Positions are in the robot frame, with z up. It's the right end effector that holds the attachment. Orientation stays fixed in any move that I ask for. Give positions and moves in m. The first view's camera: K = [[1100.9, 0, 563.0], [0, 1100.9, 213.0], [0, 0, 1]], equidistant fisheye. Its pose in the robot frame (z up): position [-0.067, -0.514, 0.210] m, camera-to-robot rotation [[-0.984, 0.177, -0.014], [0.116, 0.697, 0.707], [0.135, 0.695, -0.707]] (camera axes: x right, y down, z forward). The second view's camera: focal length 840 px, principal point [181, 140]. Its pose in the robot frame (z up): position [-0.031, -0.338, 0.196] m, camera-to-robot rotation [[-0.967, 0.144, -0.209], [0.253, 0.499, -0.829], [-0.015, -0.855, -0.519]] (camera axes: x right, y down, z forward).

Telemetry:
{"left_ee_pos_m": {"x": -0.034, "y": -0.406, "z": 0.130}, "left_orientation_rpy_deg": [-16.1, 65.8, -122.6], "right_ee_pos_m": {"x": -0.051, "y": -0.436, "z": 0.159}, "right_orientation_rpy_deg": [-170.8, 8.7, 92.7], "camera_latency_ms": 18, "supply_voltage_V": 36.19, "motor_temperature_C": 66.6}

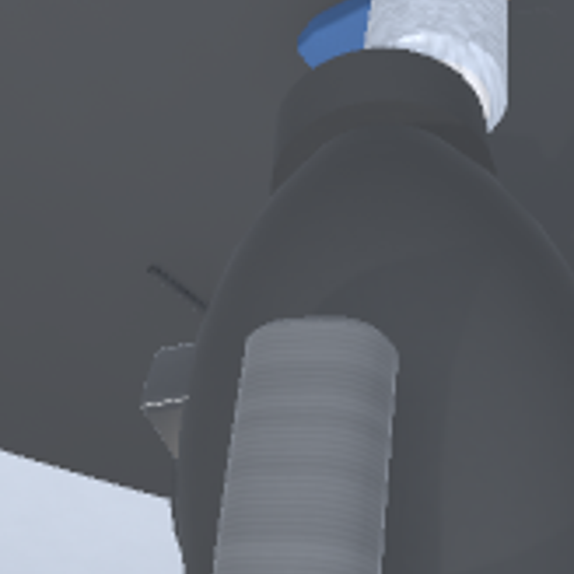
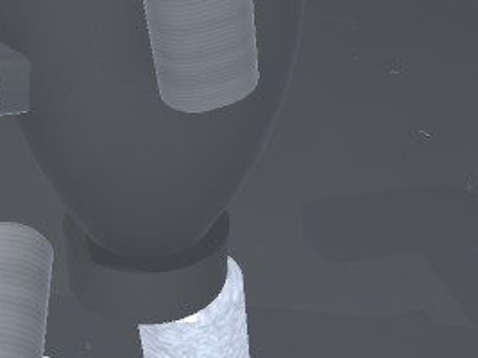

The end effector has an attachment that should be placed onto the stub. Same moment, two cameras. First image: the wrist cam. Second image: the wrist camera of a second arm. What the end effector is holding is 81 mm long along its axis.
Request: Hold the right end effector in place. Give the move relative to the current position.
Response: {"x": 0.000, "y": 0.000, "z": 0.000}
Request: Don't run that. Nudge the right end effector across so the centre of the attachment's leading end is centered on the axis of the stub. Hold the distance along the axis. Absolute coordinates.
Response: {"x": -0.057, "y": -0.437, "z": 0.160}
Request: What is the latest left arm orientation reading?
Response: [-16.1, 65.8, -122.6]
